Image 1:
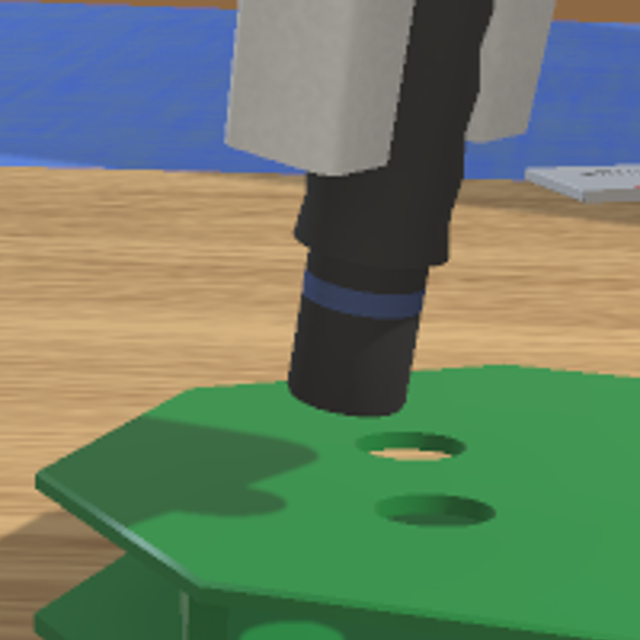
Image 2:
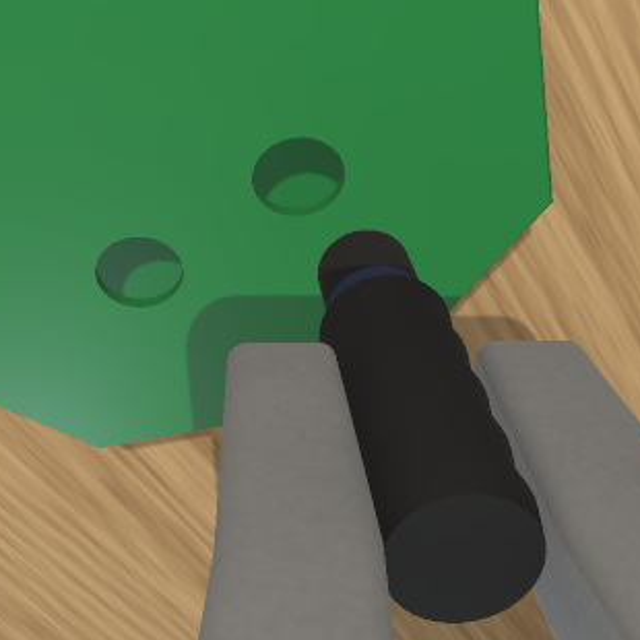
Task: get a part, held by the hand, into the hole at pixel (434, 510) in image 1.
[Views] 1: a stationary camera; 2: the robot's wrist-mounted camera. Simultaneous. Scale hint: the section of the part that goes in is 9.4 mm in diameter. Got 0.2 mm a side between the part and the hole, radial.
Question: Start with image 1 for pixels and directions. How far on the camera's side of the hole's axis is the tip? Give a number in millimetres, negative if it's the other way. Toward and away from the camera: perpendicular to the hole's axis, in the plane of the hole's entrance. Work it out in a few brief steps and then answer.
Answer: Image 1: tip at (345, 396), hole at (434, 510)
Image 2: tip at (363, 269), hole at (298, 177)
Let g be the gap along the axis, d the offset away from image 1's camera, and s the offset to the right in image 1
s ≈ -7.3 mm
In image 1 it looks 8.5 mm out along the axis: 0.96 g + 0.26 d = 8.5
In image 2 it looks 4.9 mm across the axis (right is positive): -0.94 d - 0.34 s = 4.9
Solving: g = 9.6 mm, d = -2.6 mm
So: +2.6
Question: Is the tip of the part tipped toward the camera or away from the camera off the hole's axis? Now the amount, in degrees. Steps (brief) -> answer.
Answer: If it were straight, the part would be seen about 77° from end-on
It's seen about 72° from end-on
Its back end leans 77 - 72 = 5° toward the camera, so its tip points away from the camera
So: 5 degrees away
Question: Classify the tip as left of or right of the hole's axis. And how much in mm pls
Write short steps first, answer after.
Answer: Tip at (345, 396), hole at (434, 510)
Gap along the axis ≈ 9.6 mm
Pushed straight in, it lands at (341, 515)
Its miss has a component of 92.7 px left
Scale that way ≈ 12.63 px/mm
Offset = 92.7 / 12.63 = 7.3 mm
So: 7.3 mm left
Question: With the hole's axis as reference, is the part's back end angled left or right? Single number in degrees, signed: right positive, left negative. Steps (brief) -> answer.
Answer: Tip at (345, 396)
10 mm back along its center line: (366, 275)
If it were straight, that would be at (349, 271)
The difference has a component of 16.6 px right
At about 12.98 px/mm, that's 16.6 / 12.98 = 1.3 mm
Its back end leans asin(1.3 / 10) = 7° that way, so its tip points left
So: +7
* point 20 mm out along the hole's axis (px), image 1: (444, 263)
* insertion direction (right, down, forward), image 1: [-0.02, 0.97, 0.24]
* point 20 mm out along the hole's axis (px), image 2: (317, 294)
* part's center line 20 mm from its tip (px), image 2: (401, 379)
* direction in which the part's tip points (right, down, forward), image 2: [-0.03, -0.42, 0.91]
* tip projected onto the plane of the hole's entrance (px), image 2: (351, 216)
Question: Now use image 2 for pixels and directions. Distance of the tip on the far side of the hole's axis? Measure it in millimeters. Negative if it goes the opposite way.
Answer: +6.2
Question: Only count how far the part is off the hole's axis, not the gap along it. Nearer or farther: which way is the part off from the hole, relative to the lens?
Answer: Farther
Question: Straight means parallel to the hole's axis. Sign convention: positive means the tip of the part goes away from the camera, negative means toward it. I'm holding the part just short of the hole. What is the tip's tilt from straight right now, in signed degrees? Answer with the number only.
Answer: 9
